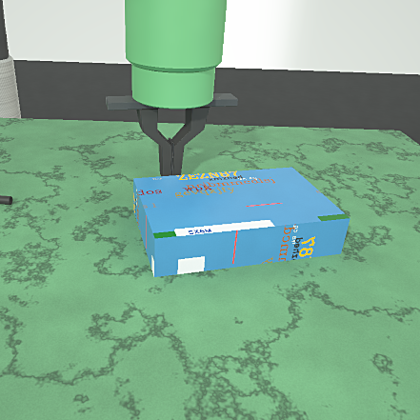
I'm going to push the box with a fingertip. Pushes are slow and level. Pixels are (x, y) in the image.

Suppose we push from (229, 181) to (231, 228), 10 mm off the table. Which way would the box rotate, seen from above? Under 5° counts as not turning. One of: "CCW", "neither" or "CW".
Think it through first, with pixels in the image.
In the image, it goes mostly down.
The center of mass is at (232, 214). Projected to the push's height, it's at (232, 219).
The push's line passes through the center of mass.
Pushing down, through the center of mass, slides it with almost no turn.
Answer: neither
